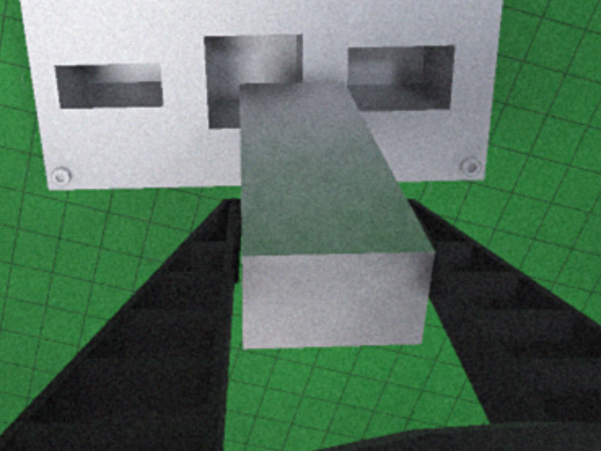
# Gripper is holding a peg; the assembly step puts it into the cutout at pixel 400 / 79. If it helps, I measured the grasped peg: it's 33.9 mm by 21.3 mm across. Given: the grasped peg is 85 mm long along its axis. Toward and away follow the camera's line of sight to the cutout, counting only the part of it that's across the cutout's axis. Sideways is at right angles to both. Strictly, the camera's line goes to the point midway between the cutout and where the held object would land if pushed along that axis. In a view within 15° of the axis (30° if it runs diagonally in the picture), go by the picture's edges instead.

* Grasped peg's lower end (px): [291, 113]
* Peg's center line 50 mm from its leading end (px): [310, 196]
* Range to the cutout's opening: 18.4 cm
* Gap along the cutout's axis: 4 mm
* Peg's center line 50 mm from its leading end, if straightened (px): [304, 181]
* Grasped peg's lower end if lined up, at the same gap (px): [403, 82]
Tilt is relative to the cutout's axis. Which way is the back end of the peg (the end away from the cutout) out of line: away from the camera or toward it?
Away from the camera
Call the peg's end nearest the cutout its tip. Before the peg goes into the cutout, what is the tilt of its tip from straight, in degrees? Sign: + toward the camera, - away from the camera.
+5°
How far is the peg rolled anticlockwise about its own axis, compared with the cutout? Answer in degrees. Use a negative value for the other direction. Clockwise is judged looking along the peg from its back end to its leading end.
-1
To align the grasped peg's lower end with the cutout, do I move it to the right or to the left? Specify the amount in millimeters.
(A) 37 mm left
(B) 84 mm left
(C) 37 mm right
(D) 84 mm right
C
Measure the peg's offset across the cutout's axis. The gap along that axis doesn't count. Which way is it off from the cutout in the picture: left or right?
Left
